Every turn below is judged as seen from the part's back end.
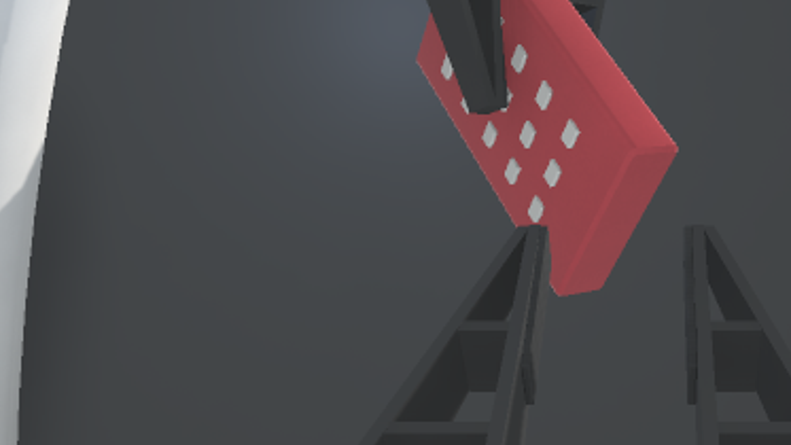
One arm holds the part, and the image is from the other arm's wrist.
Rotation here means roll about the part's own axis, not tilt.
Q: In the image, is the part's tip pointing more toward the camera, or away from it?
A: toward

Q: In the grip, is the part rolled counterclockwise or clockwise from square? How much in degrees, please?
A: 5.3° clockwise

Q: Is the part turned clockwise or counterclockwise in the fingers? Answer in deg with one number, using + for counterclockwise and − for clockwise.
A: -5.3
